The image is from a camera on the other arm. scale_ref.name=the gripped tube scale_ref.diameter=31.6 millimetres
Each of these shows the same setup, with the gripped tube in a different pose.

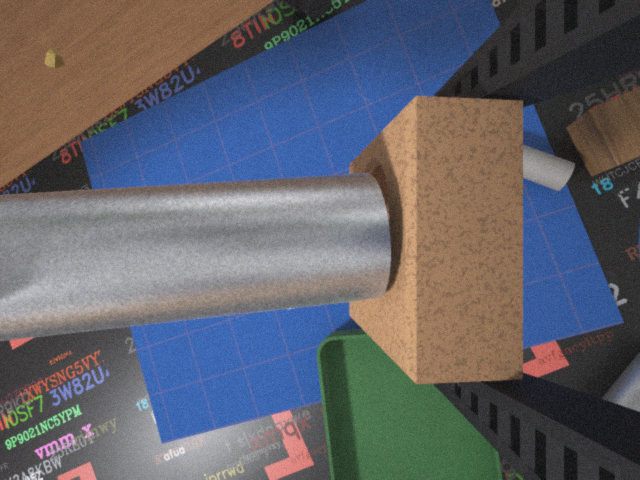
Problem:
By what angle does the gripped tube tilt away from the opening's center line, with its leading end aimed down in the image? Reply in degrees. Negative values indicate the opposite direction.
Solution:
-5

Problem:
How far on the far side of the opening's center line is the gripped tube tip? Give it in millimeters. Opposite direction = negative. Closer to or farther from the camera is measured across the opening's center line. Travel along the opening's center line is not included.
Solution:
-13.7
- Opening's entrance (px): [370, 220]
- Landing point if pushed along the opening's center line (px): [384, 236]
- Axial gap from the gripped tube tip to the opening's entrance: 3.9 mm

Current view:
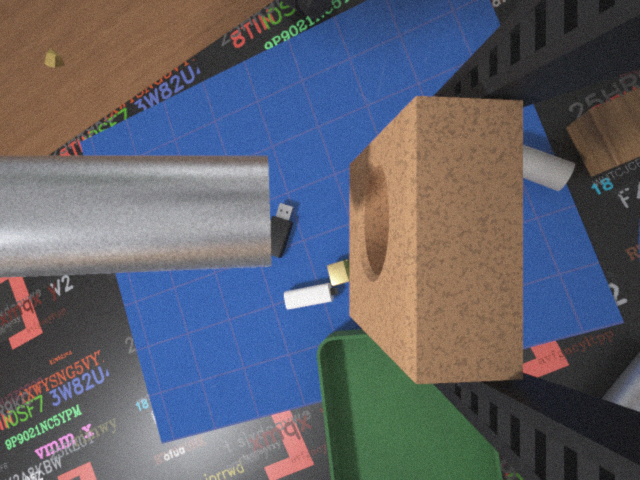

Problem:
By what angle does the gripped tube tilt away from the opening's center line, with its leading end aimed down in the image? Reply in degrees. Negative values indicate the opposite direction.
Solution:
-2

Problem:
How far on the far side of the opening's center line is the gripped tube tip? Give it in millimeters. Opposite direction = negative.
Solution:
2.4
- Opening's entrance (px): [370, 220]
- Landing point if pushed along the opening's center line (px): [369, 212]
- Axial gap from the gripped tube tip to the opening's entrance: 29.2 mm

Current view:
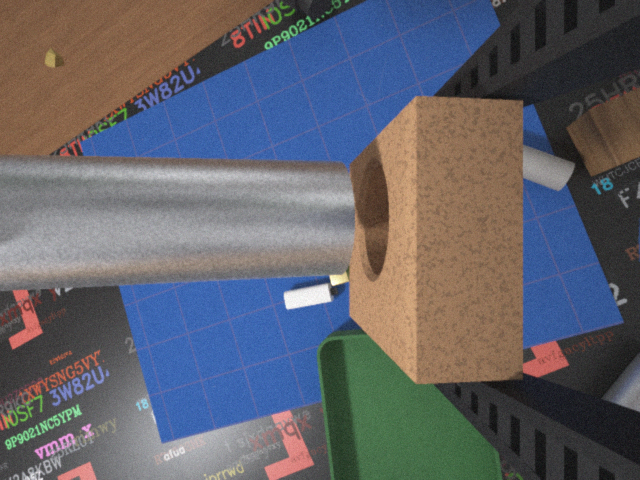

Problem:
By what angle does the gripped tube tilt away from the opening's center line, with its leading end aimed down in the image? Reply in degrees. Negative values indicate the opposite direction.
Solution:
-1

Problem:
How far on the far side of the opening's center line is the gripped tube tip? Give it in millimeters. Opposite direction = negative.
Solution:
-2.7
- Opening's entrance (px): [370, 220]
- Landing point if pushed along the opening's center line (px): [373, 218]
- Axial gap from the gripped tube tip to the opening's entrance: 10.2 mm

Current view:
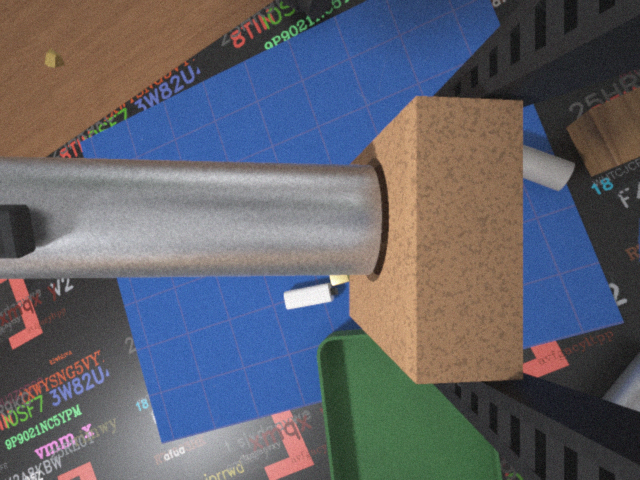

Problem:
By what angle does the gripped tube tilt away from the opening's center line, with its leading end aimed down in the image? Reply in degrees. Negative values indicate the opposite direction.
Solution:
0

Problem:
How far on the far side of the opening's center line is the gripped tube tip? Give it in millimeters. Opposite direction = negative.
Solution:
0.0
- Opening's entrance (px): [370, 220]
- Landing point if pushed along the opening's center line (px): [370, 220]
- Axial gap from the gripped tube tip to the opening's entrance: 1.3 mm
